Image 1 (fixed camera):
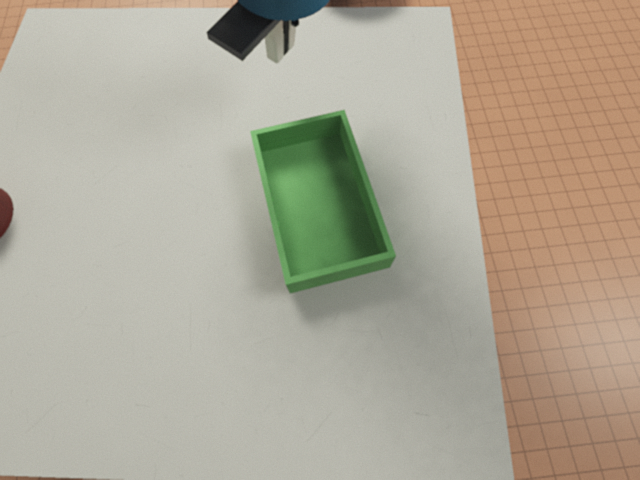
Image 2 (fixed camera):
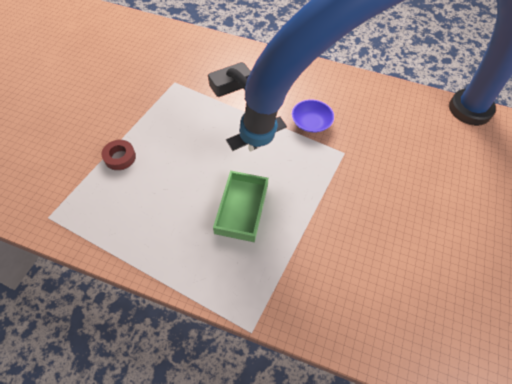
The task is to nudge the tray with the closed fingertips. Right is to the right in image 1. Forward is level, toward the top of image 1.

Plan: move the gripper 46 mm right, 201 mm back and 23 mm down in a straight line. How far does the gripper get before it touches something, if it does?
All the way
